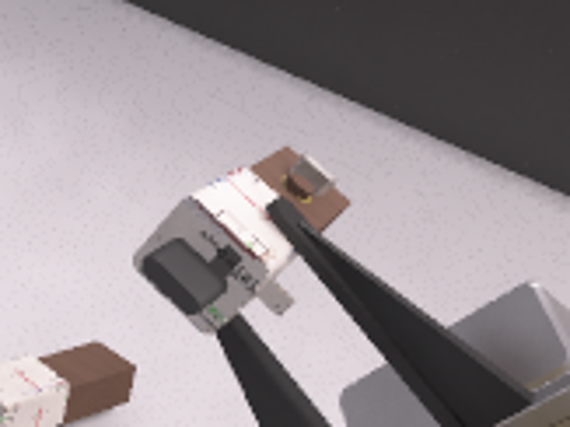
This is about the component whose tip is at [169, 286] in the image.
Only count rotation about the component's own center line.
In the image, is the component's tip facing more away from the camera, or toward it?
Toward

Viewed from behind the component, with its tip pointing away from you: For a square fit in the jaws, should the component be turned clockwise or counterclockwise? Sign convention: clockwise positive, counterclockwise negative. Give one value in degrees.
-9.2

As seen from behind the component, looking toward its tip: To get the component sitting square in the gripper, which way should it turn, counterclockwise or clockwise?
Counterclockwise
